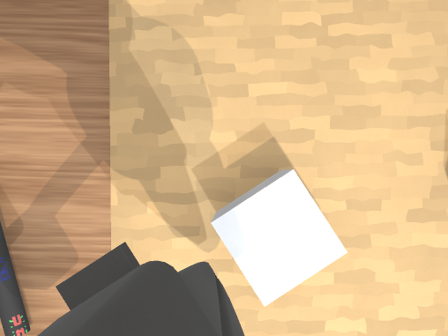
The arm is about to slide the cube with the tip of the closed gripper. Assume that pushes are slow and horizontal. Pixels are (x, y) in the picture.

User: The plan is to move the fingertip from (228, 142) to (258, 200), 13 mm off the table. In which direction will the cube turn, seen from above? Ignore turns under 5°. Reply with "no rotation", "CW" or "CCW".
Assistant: no rotation
